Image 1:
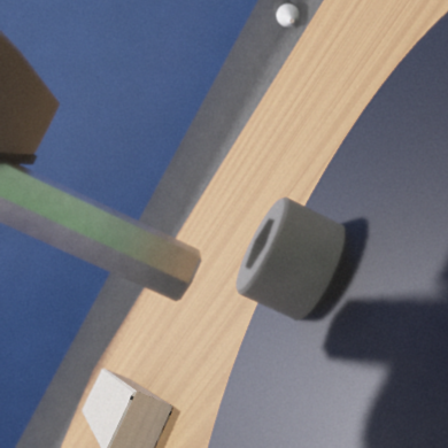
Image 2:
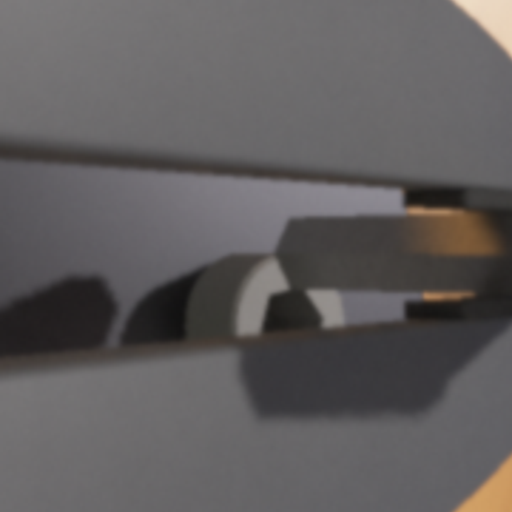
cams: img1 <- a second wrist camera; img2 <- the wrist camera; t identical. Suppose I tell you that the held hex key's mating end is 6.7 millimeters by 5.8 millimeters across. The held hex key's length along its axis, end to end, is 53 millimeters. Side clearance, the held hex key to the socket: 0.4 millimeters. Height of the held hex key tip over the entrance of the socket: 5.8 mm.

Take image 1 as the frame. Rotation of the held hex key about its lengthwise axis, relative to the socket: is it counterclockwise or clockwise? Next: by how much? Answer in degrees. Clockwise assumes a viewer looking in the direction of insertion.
10 deg clockwise
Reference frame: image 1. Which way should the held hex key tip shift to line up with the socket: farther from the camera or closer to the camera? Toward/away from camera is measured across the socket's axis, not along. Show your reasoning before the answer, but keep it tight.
Image 1: leading end at (191, 276), socket at (259, 243)
Image 2: leading end at (302, 253), socket at (291, 327)
Let g be the gap along the axis, d the offset away from image 1's camera, and s the offset downward in image 1
s ≈ 6.8 mm
In image 1 it looks 5.3 mm out along the axis: 0.98 g + 0.19 d - 0.01 s = 5.3
In image 2 it looks 0.6 mm out along the axis: 0.59 g + 0.78 d - 0.22 s = 0.6
Solving: g = 5.8 mm, d = -1.7 mm
Answer: Farther
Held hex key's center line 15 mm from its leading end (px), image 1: (66, 219)
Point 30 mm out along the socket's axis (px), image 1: (17, 127)
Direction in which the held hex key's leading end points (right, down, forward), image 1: [0.85, 0.45, 0.27]
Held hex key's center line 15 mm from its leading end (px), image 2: (417, 253)
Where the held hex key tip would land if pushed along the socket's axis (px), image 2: (263, 253)
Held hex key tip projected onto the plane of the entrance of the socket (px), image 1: (236, 297)
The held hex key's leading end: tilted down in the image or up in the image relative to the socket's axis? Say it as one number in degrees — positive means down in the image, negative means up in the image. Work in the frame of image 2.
0
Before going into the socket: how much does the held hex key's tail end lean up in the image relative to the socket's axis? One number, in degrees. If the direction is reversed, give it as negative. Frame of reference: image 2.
0
